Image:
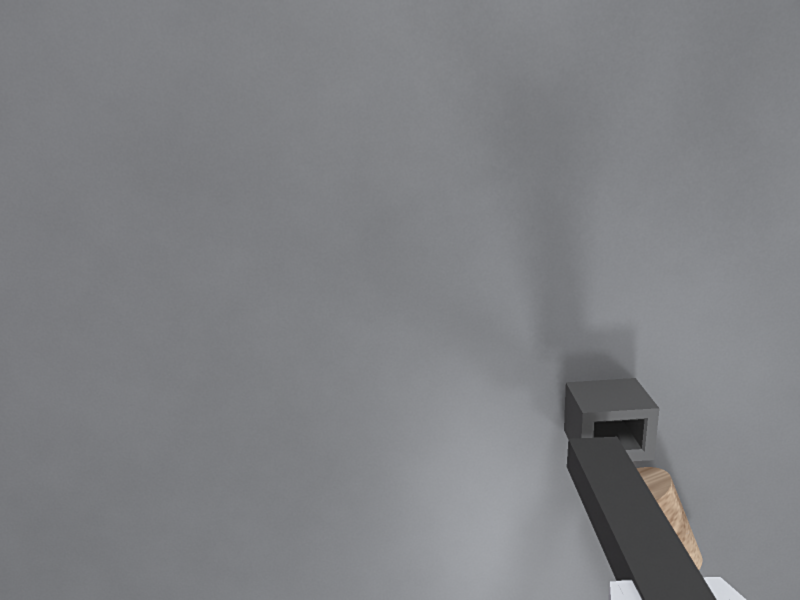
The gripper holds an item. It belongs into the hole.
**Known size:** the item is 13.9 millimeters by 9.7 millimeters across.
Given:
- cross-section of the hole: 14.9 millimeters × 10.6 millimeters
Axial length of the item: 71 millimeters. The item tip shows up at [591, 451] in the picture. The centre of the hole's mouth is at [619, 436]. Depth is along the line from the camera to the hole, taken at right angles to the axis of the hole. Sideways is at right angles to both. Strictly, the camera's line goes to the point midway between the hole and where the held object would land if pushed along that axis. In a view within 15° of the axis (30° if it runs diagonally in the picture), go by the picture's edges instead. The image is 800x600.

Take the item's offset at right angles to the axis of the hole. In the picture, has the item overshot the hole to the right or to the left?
It has overshot to the left.

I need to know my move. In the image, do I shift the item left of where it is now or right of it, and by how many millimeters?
Right of it, 9 mm

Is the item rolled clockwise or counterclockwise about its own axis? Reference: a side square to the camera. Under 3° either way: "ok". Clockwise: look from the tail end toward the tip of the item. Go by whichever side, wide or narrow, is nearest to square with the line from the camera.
clockwise
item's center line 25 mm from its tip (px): [622, 511]
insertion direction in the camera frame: [-0.01, -0.36, 0.93]
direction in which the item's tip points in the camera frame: [-0.01, -0.36, 0.93]
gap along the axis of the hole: 6 mm
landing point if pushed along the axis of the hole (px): [585, 439]
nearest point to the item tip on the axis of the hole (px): [626, 449]
